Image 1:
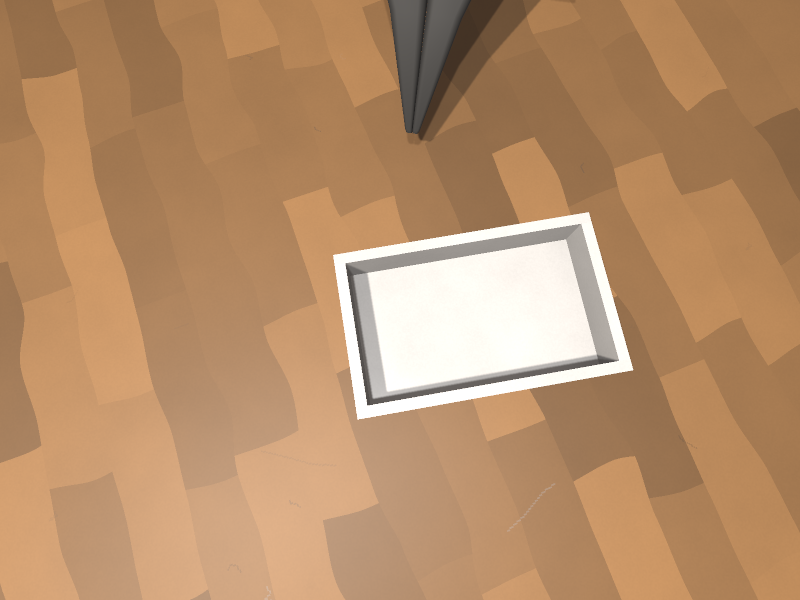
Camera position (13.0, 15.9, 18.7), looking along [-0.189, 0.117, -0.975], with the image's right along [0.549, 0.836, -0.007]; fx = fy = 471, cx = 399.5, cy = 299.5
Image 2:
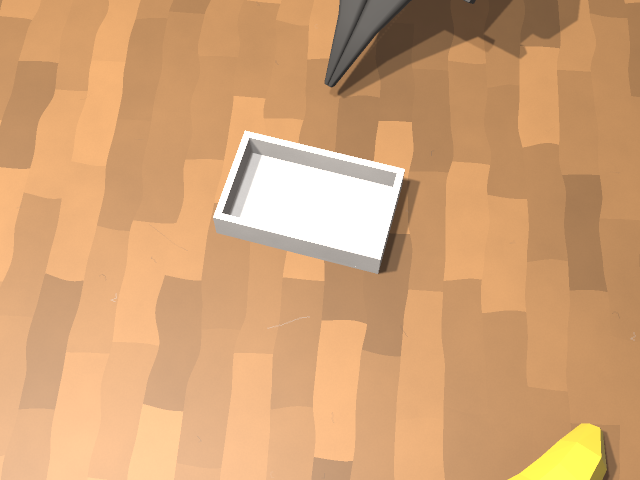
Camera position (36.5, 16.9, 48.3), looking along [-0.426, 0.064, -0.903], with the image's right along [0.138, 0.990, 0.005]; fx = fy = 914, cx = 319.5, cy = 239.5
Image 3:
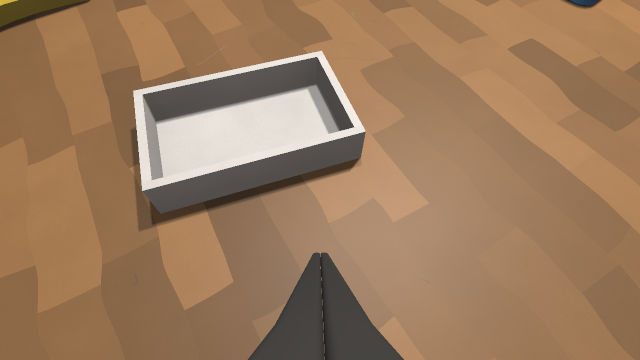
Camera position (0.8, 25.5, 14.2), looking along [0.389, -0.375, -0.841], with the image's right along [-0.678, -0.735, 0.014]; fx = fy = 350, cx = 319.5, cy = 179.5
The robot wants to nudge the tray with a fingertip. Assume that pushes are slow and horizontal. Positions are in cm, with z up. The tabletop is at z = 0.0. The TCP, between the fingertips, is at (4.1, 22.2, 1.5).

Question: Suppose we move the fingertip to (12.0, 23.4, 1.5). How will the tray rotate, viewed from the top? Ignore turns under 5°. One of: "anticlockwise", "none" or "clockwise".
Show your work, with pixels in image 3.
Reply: The push goes from (320, 258) to (180, 151).
In image 3, it goes mostly left.
The center of mass is at (249, 128). Projected to the push's height, it's at (247, 118).
The push's line passes below the center of mass.
Pushing left, below the center of mass, turns it clockwise.
Answer: clockwise

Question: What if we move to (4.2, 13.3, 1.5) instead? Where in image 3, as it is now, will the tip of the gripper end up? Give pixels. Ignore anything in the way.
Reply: (455, 134)
